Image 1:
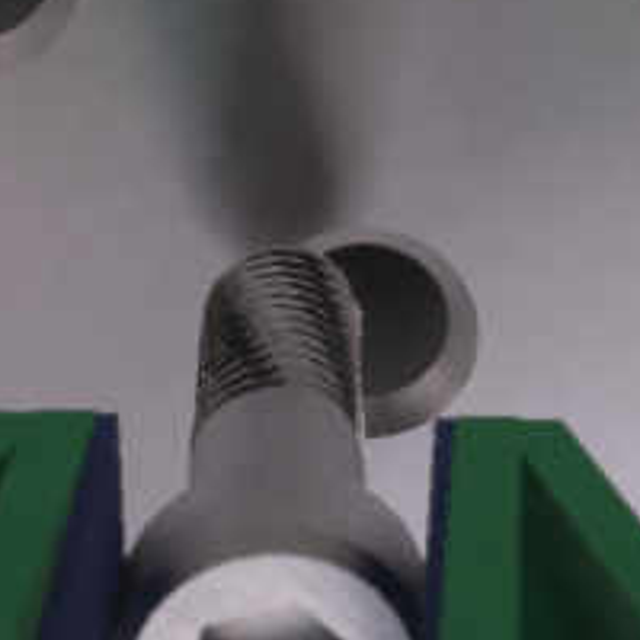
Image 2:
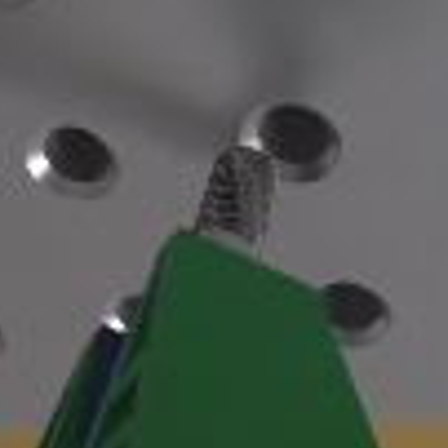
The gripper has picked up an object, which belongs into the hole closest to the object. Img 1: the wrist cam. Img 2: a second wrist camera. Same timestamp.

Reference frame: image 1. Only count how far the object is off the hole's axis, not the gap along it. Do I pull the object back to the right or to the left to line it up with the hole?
right
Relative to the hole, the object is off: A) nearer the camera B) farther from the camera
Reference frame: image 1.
A
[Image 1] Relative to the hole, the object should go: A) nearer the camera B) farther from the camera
B
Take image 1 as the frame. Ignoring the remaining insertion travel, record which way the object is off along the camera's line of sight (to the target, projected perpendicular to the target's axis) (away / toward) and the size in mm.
Toward, 2.1 mm
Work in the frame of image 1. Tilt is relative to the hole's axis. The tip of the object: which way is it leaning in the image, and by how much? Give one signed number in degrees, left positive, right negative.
5°
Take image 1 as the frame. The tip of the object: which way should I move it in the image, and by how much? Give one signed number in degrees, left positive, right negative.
-5°
